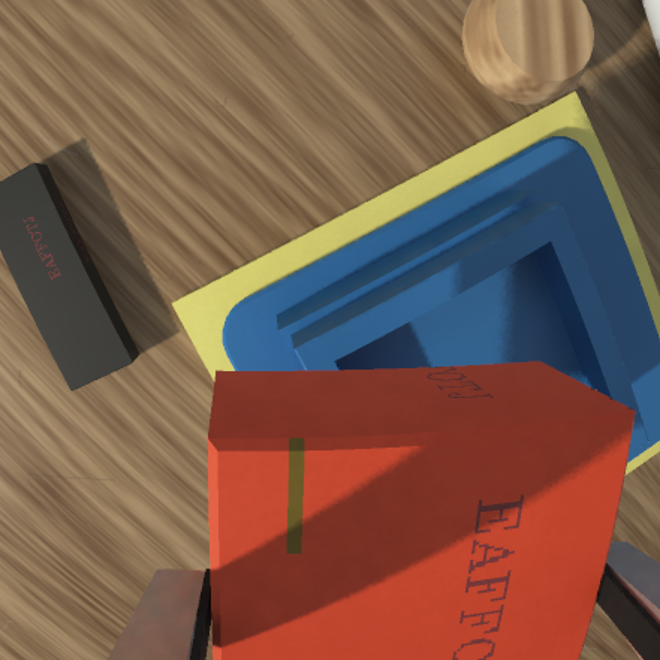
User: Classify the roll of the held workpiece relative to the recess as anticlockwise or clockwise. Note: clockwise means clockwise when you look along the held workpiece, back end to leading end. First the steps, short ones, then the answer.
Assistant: Across its leading end, its midline runs from [224, 520] to [514, 502]
Matched to the recess, that would run from [242, 578] to [507, 442]
So it's rolled about 28° clockwise
=> Clockwise

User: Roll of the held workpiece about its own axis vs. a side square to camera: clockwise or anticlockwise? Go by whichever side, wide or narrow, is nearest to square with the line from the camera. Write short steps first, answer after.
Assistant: Across its leading end, its midline runs from [224, 520] to [514, 502]
Square to the camera, that would run from [238, 571] to [510, 449]
So it's rolled about 24° clockwise
=> Clockwise

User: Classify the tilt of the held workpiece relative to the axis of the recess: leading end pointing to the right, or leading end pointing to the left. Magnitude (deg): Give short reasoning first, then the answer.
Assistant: Leading end at [376, 516]
20 mm back along its center line: [410, 589]
If it were straight, that would be at [402, 591]
The difference has a component of 7.3 px to the right
At about 8.1 px/mm, that's 7.3 / 8.1 = 0.9 mm
Its back end leans asin(0.9 / 20) = 3° that way, so its leading end points to the left
=> 3° left

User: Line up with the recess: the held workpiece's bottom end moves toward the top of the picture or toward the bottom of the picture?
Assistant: Up

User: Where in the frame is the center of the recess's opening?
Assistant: [494, 405]

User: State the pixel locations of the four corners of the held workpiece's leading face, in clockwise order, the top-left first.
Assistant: [223, 375], [530, 366], [494, 614], [226, 635]

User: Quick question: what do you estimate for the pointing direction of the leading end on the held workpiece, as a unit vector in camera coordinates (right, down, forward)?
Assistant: [-0.04, -0.03, 1.00]

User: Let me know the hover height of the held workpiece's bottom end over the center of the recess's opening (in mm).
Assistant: 30.6

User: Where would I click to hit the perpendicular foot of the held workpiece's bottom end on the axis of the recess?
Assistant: [560, 464]

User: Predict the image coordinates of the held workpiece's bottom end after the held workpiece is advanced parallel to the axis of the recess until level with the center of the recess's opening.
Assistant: [350, 441]
